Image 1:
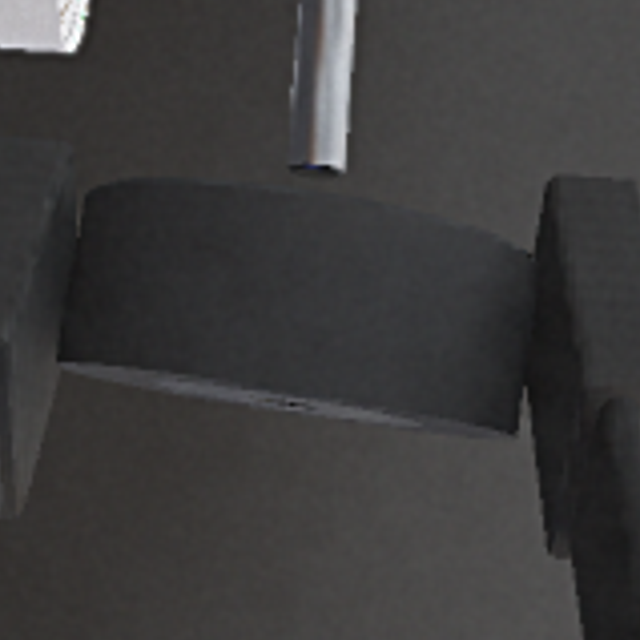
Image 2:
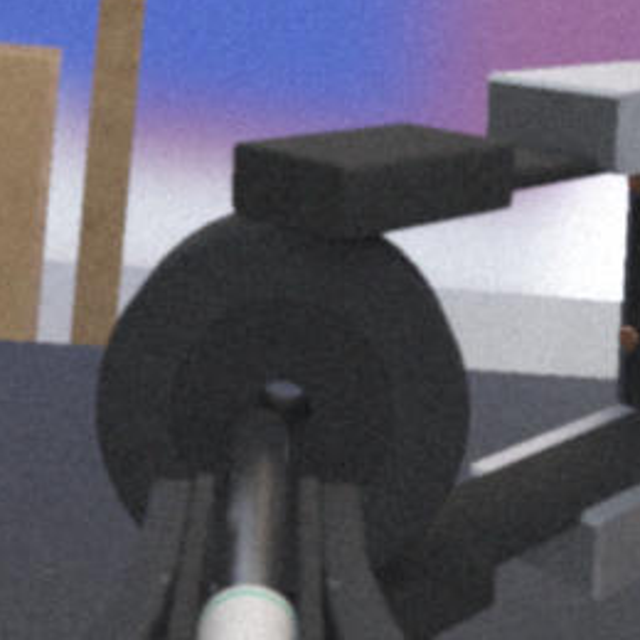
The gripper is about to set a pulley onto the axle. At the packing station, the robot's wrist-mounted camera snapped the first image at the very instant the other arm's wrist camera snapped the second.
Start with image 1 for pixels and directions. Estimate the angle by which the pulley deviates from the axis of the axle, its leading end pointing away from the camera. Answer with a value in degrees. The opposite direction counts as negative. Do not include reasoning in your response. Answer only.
1

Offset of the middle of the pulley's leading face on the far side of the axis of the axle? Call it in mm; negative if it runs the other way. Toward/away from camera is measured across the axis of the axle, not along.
-2.5

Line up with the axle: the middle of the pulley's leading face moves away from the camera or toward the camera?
Away

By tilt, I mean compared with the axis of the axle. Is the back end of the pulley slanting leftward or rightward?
It slants leftward.
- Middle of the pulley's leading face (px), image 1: [312, 232]
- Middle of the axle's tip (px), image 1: [315, 174]
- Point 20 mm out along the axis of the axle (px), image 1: [303, 344]
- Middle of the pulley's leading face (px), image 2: [282, 410]
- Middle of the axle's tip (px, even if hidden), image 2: [262, 430]
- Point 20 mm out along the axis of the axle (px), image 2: [266, 377]
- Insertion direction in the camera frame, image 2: [0.01, 0.09, -1.00]
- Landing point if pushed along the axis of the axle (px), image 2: [281, 431]
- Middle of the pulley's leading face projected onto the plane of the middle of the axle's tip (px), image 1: [316, 170]

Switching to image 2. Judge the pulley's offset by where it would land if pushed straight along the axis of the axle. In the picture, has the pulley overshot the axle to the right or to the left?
It has overshot to the right.

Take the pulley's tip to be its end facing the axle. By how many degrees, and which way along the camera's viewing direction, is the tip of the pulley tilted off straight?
5° toward the camera

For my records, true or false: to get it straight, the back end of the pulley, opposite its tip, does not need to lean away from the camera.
True
